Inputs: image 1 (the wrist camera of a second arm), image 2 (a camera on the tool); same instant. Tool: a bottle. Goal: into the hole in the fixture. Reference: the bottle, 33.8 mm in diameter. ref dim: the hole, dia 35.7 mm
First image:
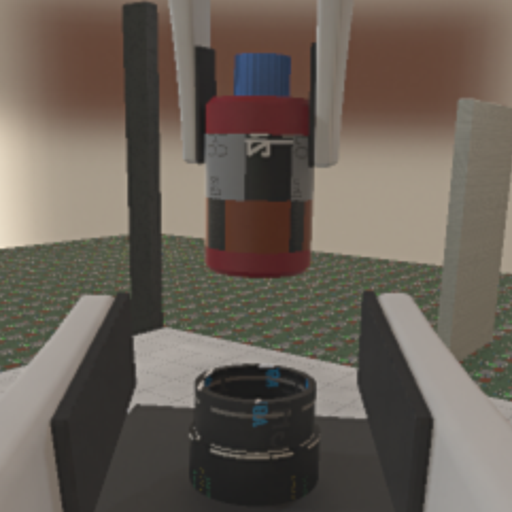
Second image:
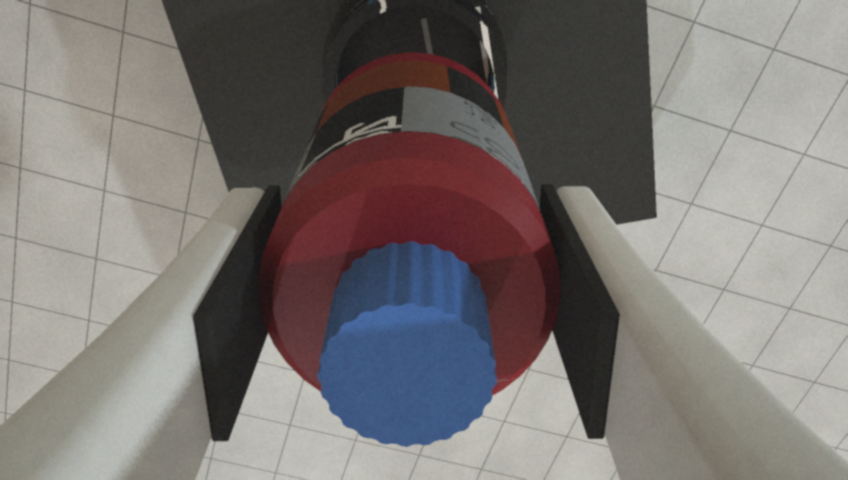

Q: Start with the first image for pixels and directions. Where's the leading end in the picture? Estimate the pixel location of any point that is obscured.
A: (257, 270)
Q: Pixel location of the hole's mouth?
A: (255, 381)
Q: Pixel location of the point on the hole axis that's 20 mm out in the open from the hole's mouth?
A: (256, 324)
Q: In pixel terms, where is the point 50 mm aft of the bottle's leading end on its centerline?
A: (261, 106)
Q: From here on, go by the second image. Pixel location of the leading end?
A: (413, 147)
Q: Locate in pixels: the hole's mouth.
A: (414, 89)
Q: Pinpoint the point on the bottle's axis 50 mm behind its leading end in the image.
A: (409, 299)
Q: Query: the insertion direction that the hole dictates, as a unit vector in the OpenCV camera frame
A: [-0.01, -0.46, 0.89]
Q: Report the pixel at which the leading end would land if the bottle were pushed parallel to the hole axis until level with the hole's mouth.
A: (414, 89)
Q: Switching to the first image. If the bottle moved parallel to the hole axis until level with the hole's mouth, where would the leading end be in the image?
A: (255, 381)
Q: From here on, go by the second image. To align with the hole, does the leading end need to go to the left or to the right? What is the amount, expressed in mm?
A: 0.0 mm
